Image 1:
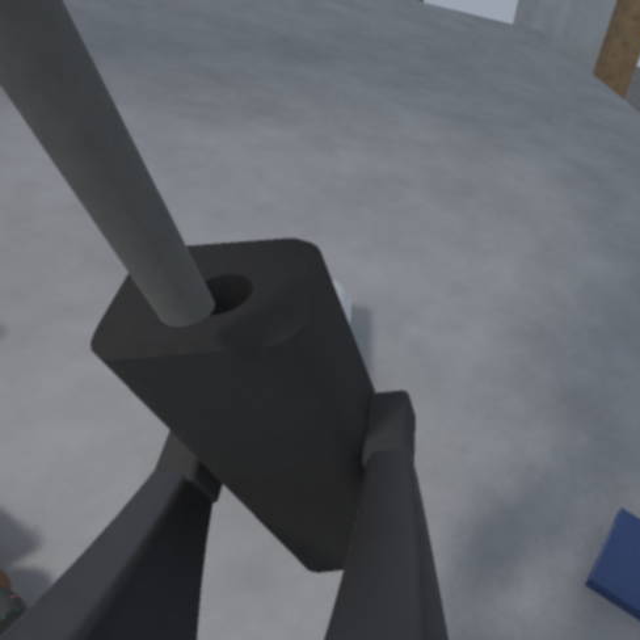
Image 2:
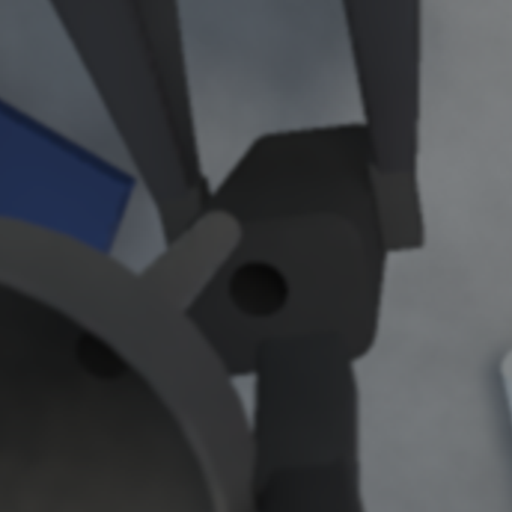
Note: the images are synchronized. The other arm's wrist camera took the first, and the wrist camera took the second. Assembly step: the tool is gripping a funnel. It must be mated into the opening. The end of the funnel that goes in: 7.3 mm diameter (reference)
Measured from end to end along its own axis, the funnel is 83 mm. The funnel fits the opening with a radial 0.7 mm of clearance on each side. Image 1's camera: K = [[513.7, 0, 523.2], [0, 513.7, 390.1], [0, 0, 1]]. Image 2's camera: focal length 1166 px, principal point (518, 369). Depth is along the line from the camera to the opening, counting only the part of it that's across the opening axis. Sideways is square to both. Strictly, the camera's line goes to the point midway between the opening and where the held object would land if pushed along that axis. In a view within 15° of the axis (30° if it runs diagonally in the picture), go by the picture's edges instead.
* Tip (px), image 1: (187, 309)
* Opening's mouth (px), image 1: (220, 294)
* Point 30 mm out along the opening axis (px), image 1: (70, 51)
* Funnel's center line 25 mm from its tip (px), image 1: (47, 72)
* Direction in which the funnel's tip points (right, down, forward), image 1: [-0.06, 0.63, 0.77]
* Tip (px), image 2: (219, 231)
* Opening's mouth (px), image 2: (258, 289)
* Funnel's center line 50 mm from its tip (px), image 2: (95, 362)
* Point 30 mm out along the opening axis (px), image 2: (225, 361)
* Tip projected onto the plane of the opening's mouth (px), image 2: (227, 219)
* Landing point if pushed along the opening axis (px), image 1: (216, 350)

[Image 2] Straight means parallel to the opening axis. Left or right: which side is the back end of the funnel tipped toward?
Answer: Left

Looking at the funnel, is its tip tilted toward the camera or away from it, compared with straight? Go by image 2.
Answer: toward

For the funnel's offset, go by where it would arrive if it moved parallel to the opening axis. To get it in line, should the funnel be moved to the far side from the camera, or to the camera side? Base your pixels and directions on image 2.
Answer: To the far side from the camera, 7.4 mm.

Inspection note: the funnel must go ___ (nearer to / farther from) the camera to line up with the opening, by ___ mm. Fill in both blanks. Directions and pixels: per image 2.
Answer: Farther from, 7.4 mm
